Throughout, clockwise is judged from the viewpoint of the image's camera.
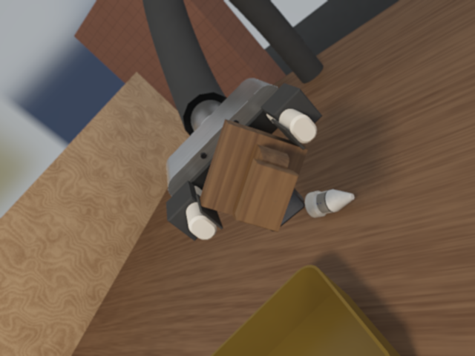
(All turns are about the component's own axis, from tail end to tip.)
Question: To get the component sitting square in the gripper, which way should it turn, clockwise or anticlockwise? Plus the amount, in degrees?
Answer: 27° clockwise
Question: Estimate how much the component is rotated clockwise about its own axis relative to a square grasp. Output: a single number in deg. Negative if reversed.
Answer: -27
